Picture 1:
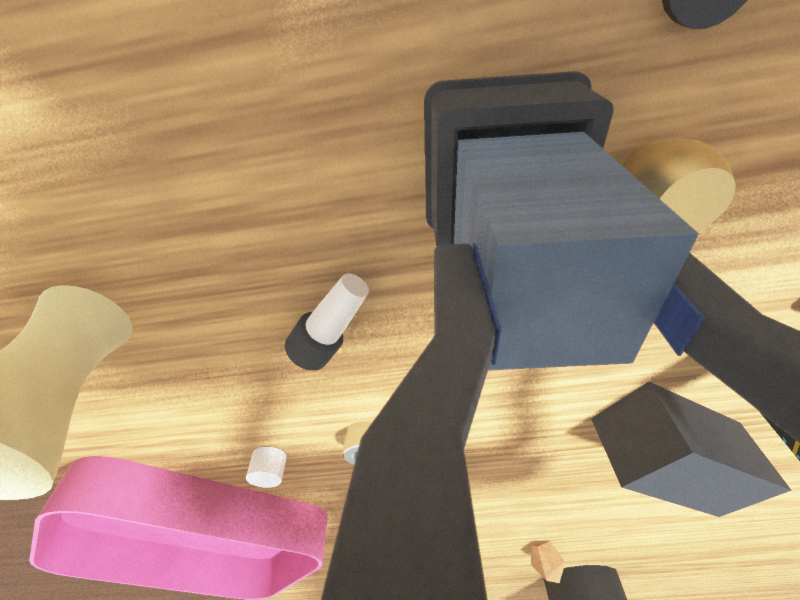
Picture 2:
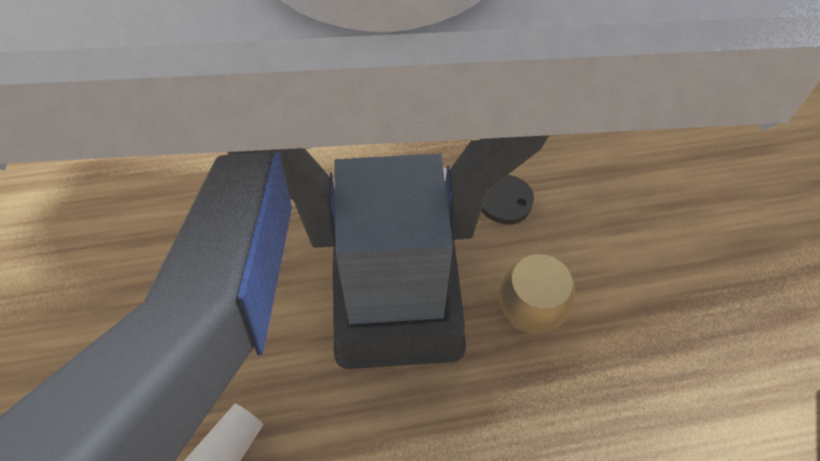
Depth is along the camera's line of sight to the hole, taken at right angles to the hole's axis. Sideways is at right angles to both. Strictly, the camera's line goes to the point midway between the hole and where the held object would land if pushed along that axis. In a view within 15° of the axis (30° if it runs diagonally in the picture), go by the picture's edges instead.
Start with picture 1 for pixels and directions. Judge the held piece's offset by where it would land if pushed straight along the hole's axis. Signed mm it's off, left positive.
1.2 mm

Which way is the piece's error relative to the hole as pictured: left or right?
Left

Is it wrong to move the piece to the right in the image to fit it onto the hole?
No
